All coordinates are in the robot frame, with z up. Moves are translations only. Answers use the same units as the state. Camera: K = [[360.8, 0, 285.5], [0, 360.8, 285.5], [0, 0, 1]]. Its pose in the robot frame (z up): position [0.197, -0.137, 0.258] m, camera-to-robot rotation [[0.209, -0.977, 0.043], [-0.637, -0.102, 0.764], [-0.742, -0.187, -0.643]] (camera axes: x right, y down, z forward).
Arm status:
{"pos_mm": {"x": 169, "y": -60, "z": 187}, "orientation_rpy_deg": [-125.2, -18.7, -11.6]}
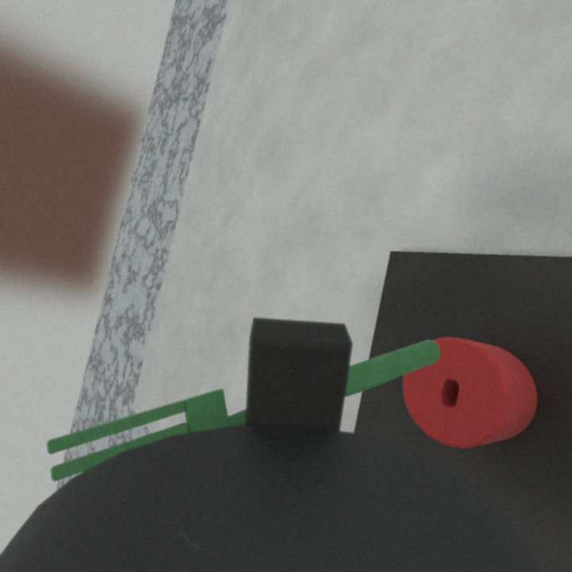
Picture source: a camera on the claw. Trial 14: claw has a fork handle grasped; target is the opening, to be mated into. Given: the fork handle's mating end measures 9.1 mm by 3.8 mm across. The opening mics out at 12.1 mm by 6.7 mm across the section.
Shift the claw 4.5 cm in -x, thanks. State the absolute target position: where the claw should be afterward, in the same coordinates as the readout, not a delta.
{"x": 124, "y": -60, "z": 187}
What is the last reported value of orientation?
[-125.2, -18.7, -11.6]
